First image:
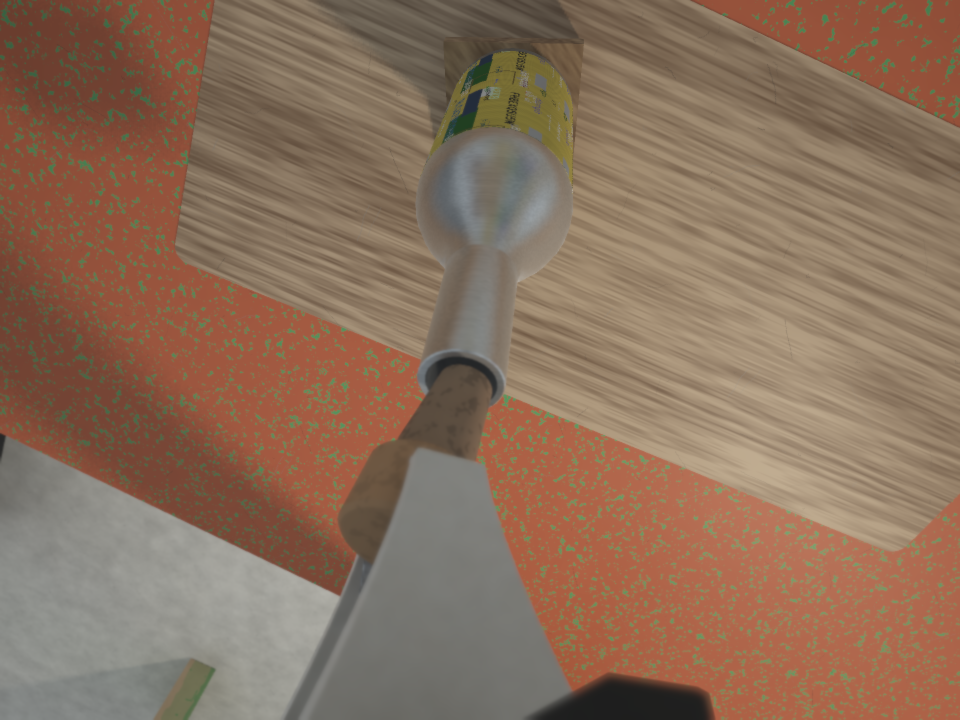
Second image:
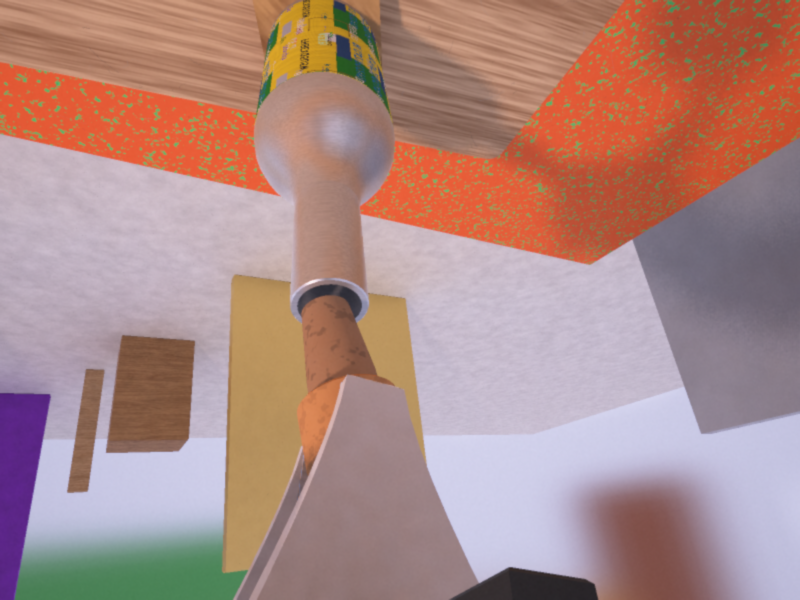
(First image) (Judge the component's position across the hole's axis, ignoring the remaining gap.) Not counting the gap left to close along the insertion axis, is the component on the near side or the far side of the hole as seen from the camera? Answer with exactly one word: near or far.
near
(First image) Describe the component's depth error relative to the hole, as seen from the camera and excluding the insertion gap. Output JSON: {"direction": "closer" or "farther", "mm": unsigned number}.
{"direction": "closer", "mm": 1}
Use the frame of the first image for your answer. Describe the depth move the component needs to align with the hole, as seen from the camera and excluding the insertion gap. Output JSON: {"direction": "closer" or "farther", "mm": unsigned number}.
{"direction": "farther", "mm": 1}
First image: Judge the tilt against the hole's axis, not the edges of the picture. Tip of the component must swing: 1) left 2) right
1
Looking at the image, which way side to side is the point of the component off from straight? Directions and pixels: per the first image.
Right
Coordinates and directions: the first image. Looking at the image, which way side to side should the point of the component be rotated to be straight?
Left
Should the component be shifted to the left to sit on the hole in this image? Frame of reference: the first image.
Yes
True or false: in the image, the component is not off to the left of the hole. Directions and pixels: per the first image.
True
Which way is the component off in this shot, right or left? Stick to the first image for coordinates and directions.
It's off to the right.
